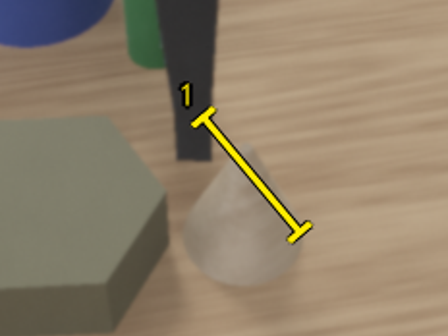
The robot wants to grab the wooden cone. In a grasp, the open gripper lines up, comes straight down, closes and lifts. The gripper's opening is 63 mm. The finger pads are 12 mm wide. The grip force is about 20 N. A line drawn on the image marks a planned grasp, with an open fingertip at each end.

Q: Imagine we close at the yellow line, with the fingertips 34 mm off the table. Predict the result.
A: It's held firmly, and lifts cleanly.
